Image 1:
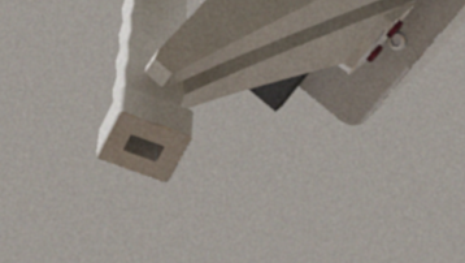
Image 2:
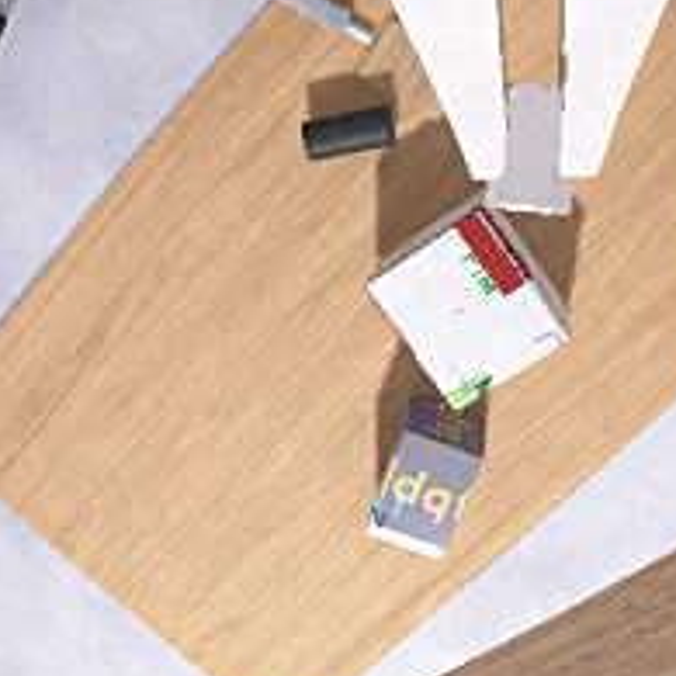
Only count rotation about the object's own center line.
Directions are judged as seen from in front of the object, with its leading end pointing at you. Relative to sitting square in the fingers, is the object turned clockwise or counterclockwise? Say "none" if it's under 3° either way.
Counterclockwise

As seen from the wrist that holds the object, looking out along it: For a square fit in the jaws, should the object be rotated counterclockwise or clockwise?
Counterclockwise

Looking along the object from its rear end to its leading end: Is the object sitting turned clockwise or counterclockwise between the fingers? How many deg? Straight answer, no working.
Clockwise, 7°

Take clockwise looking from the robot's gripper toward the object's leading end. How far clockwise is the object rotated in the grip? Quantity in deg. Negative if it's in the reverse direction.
7
